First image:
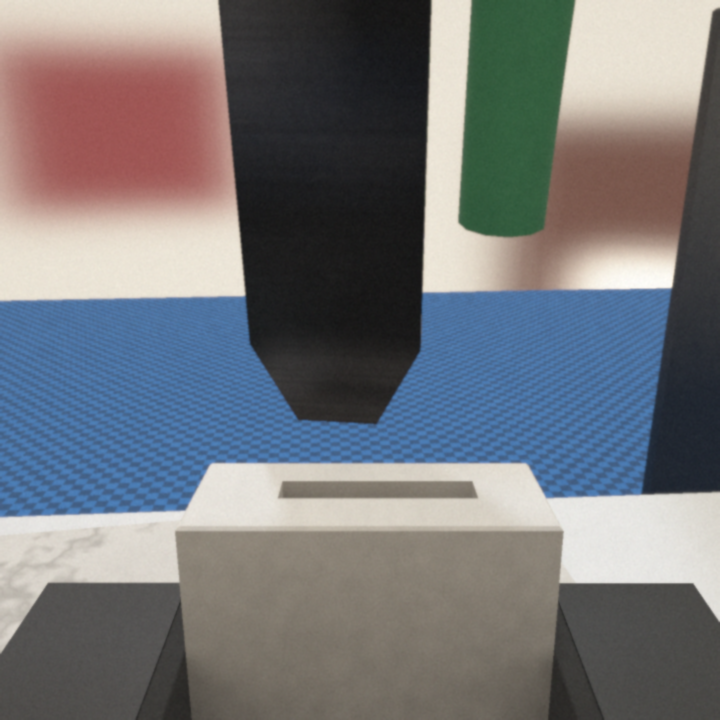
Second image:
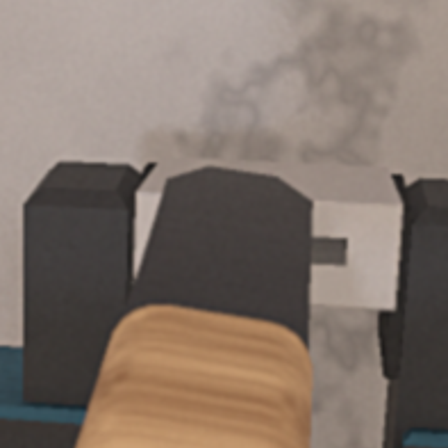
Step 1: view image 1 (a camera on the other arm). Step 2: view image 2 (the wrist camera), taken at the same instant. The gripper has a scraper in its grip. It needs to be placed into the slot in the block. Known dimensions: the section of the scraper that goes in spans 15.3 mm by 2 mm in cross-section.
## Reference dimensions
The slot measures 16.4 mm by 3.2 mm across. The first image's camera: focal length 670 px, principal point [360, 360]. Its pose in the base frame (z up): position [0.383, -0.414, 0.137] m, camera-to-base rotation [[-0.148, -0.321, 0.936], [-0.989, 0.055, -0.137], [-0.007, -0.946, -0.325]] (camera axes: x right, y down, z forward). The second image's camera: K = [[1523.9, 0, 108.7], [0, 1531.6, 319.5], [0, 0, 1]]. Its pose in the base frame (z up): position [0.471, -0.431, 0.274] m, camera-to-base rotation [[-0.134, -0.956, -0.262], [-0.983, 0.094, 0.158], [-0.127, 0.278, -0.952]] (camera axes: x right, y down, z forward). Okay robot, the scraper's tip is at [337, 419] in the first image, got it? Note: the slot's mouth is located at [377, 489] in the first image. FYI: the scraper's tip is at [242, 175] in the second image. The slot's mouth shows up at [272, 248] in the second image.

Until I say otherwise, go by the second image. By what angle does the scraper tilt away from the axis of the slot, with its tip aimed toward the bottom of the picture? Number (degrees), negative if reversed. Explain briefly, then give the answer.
Tip at [242, 175]
50 mm back along its center line: [208, 372]
If it were straight, that would be at [215, 262]
The difference has a component of 113.3 px toward the bottom of the picture
At about 12.71 px/mm, that's 113.3 / 12.71 = 8.9 mm
Its tail end leans asin(8.9 / 50) = 10° that way, so its tip points toward the top of the picture
Final answer: -10
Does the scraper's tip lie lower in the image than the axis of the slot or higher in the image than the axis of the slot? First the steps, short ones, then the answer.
Tip at [242, 175], slot at [272, 248]
Gap along the axis ≈ 3.1 mm
Pushed straight in, it lands at [243, 171]
Its miss has a component of 76.3 px toward the top of the picture
Scale that way ≈ 9.03 px/mm
Offset = 76.3 / 9.03 = 8.4 mm
Final answer: higher
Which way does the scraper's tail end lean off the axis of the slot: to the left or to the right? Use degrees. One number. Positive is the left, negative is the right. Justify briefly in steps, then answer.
Tip at [242, 175]
50 mm back along its center line: [208, 372]
If it were straight, that would be at [215, 262]
The difference has a component of 6.0 px to the left
At about 12.98 px/mm, that's 6.0 / 12.98 = 0.5 mm
Its tail end leans asin(0.5 / 50) = 1° that way, so its tip points to the right
Final answer: +1
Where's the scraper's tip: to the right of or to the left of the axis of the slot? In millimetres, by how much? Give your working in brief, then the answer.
Tip at [242, 175], slot at [272, 248]
Gap along the axis ≈ 3.1 mm
Pushed straight in, it lands at [243, 171]
Its miss has a component of 30.7 px to the left
Scale that way ≈ 9.1 px/mm
Offset = 30.7 / 9.1 = 3.4 mm
Final answer: left, 3.4 mm
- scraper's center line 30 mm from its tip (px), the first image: [327, 76]
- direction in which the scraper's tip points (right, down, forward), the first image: [0.01, 0.90, 0.44]
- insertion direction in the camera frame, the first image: [0.01, 0.96, 0.27]
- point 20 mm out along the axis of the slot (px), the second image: [268, 284]
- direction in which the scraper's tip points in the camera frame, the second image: [0.13, -0.39, 0.91]
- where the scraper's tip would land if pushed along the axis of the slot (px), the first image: [338, 449]
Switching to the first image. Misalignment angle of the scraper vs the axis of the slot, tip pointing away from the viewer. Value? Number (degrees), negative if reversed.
+10
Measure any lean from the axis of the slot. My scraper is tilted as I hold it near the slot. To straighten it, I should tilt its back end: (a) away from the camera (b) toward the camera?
a
